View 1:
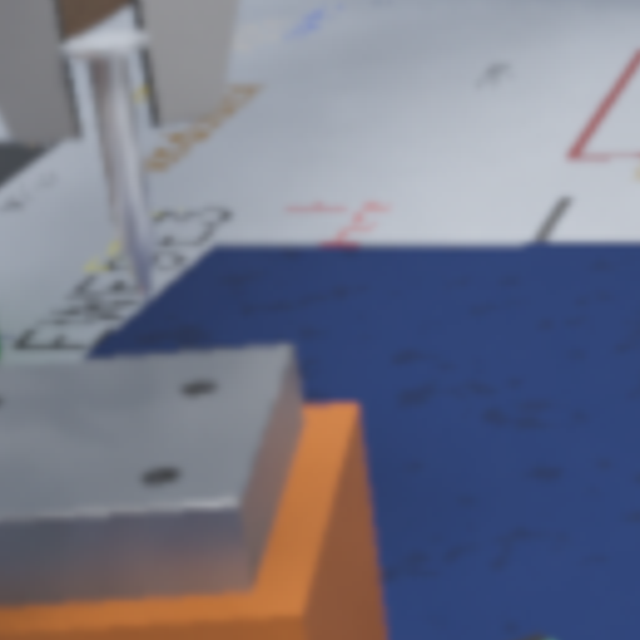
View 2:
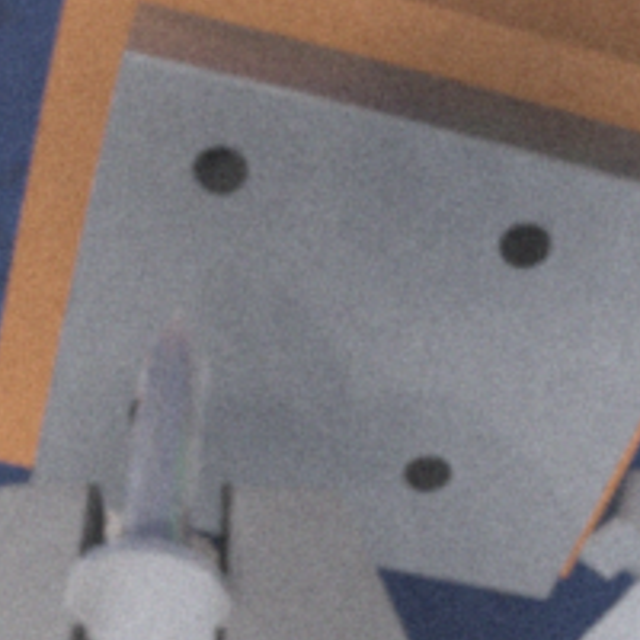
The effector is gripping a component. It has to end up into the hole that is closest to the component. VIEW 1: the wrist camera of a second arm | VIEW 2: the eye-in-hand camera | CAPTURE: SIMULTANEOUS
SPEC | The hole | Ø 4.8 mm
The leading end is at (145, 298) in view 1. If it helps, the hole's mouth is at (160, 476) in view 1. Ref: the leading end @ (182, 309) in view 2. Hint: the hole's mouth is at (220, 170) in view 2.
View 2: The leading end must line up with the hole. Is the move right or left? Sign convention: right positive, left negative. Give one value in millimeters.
+1.5
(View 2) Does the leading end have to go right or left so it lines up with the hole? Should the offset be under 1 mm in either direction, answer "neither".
Right
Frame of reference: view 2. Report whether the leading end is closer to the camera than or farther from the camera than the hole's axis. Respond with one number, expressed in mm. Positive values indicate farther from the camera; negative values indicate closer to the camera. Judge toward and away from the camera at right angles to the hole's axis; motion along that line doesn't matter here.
-0.3
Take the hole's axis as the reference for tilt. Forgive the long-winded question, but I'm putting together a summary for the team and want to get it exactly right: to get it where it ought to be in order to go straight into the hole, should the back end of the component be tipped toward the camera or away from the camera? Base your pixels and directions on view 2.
Toward
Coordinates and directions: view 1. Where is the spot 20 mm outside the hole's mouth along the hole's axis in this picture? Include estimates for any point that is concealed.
(133, 310)
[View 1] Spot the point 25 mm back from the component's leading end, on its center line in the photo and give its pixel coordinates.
(109, 74)
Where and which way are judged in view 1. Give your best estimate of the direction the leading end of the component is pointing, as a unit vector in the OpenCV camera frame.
[0.12, 0.92, 0.37]
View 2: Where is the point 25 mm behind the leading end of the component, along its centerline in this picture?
(152, 562)
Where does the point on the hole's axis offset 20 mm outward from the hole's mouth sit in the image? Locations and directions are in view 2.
(204, 304)
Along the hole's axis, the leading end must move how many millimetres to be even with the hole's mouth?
21.3 mm
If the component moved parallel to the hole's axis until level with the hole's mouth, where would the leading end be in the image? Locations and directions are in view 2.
(202, 165)
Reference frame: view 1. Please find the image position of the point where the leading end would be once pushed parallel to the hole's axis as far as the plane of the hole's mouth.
(174, 475)
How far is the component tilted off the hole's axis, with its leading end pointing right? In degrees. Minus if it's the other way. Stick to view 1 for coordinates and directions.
+0.1
